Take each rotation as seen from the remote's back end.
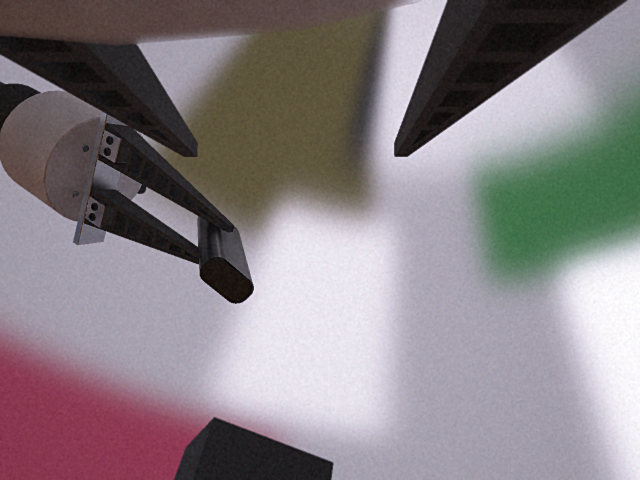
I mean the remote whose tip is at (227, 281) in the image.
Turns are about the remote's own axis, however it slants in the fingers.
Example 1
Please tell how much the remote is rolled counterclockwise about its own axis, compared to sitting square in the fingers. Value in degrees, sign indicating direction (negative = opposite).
+28
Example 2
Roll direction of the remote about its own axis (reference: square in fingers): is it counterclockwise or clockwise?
counterclockwise
